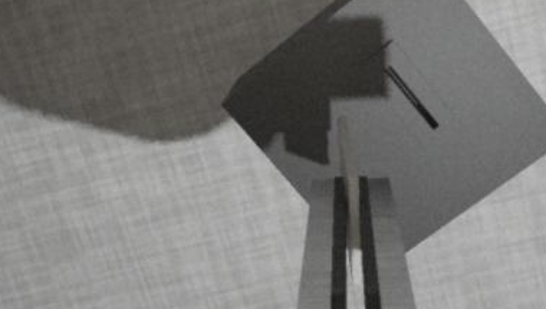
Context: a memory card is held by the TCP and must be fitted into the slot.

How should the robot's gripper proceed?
Turn the memory card 36.4 deg counterclockwise, as seen from its back end. Shift the memory card 24.0 mm right and 5.9 mm closer to the camera. Then guide it straight in.
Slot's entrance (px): (412, 98)
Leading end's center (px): (343, 156)
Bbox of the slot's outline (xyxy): [384, 65, 439, 130]
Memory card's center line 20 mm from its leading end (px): (349, 198)
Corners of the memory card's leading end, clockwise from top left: (337, 115), (345, 115), (348, 195), (341, 195)
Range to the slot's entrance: 13.6 cm
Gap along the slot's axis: 12.1 mm
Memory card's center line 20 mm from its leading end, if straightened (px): (346, 198)
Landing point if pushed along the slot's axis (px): (341, 136)
